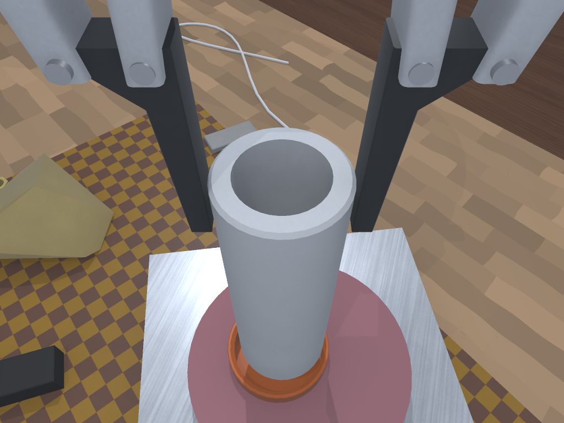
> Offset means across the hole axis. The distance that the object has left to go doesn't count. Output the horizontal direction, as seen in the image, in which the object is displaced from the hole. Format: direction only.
right
